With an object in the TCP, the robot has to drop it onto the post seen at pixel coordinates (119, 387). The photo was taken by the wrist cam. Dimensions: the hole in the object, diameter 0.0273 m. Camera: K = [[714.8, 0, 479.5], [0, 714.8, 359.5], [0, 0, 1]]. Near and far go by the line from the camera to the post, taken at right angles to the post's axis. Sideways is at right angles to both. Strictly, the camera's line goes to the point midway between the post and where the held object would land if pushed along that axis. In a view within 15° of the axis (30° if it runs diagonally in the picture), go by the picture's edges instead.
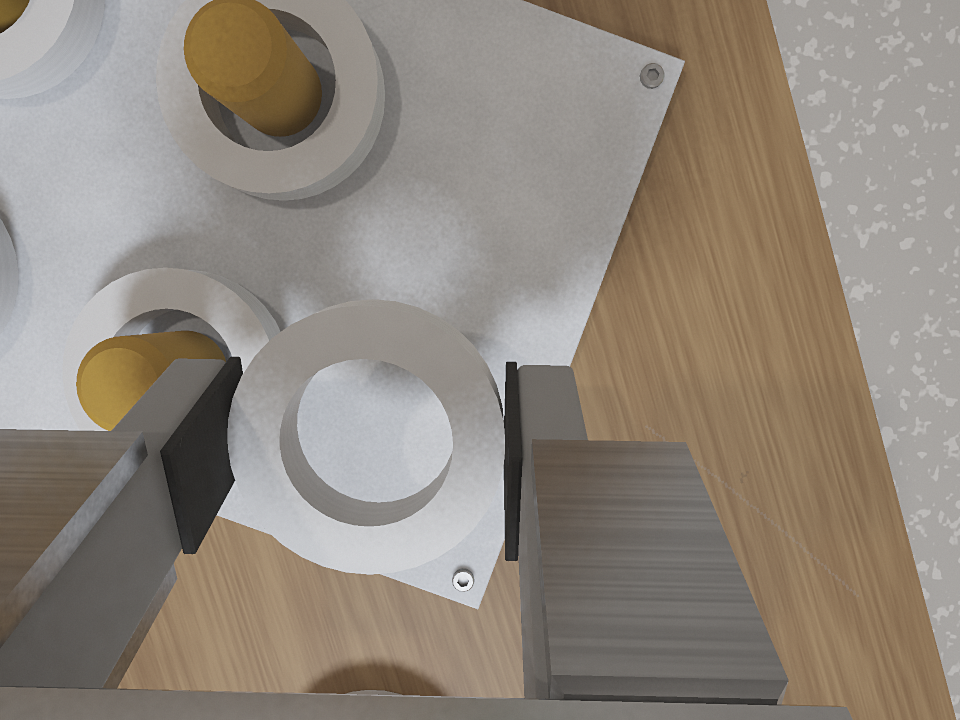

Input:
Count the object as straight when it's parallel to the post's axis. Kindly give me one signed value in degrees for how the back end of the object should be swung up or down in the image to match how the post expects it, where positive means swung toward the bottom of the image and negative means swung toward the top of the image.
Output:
-5°
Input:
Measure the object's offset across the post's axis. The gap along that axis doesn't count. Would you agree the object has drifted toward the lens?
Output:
Yes
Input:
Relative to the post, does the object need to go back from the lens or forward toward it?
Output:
Back from the lens, 39.7 mm.
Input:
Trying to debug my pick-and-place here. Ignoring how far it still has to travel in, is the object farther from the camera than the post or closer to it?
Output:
Closer
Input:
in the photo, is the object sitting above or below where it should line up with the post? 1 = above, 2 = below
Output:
2
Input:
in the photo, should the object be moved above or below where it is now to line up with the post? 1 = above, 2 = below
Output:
1
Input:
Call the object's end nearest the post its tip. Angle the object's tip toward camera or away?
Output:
away
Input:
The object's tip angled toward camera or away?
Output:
toward
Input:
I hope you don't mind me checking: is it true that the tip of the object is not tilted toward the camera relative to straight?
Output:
No
